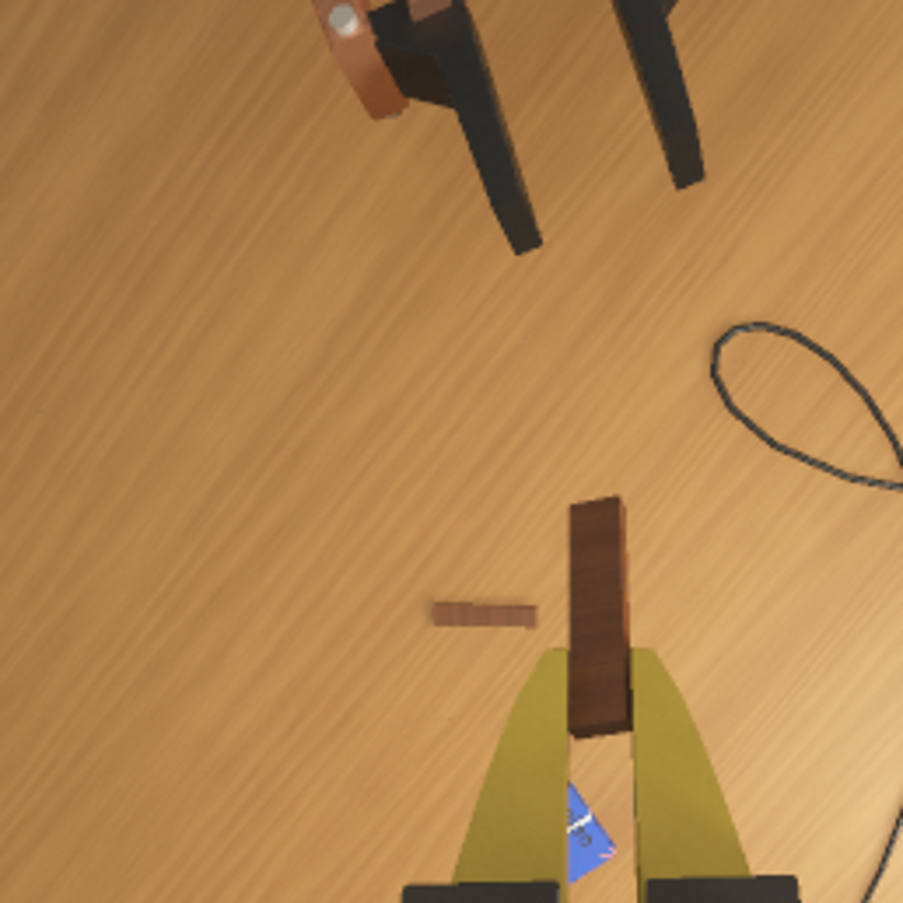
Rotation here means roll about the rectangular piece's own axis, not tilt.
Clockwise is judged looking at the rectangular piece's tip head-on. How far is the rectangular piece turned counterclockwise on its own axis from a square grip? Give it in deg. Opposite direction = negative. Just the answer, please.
-16.2
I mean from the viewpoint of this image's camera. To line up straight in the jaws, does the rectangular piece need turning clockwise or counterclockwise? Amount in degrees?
16.2° clockwise
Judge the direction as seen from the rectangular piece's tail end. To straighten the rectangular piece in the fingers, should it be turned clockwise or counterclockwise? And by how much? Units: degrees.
16.2° clockwise
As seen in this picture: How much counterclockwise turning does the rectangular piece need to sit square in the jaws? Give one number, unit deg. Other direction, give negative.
-16.2
